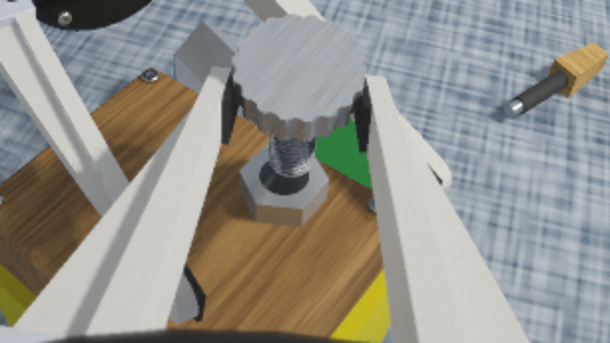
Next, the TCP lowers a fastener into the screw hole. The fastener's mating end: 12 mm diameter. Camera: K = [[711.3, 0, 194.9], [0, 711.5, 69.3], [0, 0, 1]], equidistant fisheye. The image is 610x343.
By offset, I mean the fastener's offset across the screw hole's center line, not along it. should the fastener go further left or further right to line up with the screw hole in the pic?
further left
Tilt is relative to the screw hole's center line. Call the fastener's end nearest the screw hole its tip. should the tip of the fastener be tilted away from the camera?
no
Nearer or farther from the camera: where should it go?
nearer
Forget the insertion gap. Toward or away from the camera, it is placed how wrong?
Too far away from the camera
